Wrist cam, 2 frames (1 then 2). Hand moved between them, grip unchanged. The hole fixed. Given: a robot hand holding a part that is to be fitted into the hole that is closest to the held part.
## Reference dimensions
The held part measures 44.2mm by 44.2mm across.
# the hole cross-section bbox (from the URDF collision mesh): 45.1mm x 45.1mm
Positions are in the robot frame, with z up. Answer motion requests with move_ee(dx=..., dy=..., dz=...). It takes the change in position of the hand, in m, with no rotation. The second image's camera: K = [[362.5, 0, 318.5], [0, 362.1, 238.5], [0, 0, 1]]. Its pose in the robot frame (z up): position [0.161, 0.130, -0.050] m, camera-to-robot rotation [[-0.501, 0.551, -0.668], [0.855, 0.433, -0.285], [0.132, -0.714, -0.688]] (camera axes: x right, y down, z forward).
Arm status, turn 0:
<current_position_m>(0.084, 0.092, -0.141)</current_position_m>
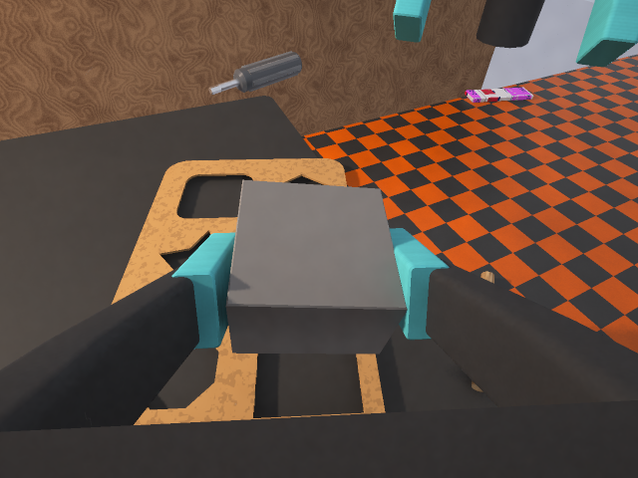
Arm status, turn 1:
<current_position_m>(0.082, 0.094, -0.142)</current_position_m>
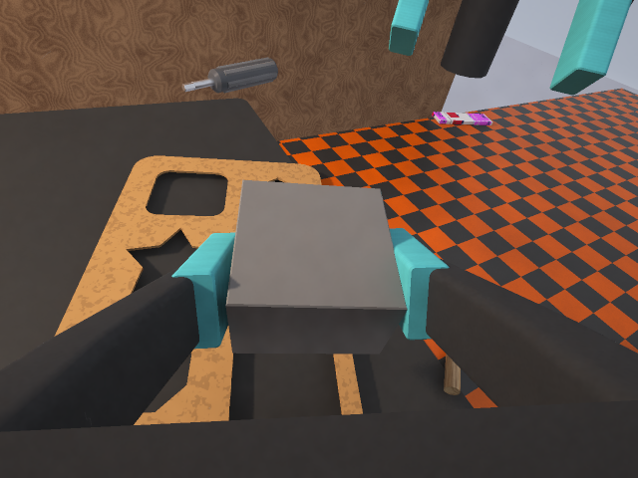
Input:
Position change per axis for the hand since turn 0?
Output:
(-0.002, 0.002, -0.001)
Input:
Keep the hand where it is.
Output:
move_ee(dx=0.000, dy=0.000, dz=0.000)
